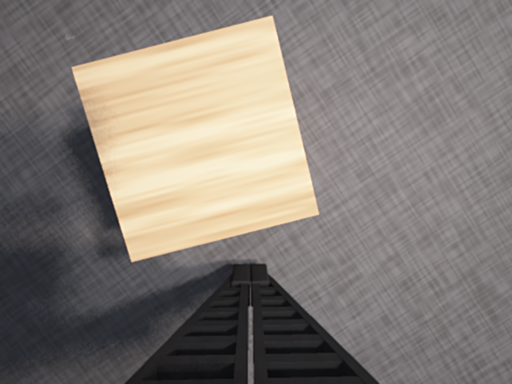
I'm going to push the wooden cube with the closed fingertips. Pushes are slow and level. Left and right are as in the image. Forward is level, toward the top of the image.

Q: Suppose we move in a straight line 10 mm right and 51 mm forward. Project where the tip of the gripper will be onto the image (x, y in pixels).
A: (272, 165)

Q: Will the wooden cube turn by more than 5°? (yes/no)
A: yes
